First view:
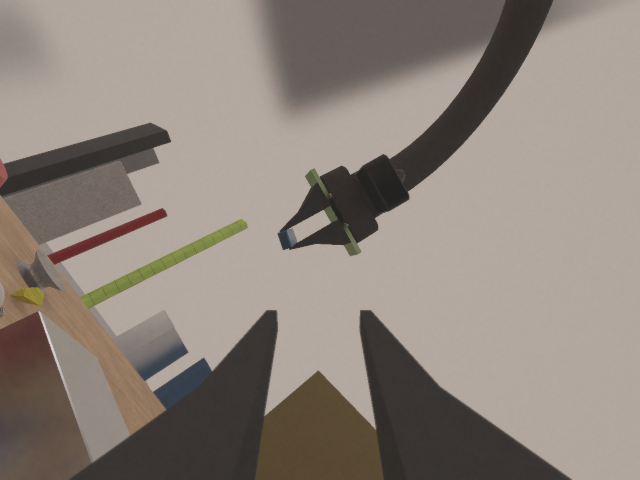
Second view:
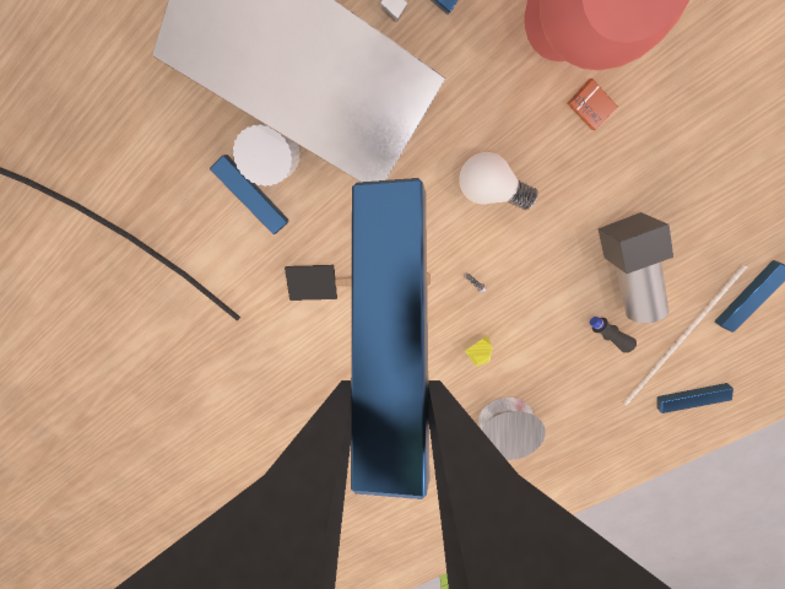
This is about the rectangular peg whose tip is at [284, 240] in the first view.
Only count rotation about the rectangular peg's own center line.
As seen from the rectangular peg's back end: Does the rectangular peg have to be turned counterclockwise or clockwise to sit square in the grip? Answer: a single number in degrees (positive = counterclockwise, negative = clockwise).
-11

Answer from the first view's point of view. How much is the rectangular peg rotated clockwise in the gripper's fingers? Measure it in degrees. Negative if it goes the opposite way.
11

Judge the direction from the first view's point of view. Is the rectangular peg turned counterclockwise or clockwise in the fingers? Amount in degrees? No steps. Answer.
Clockwise, 11 deg

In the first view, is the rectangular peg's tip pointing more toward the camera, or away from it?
Toward
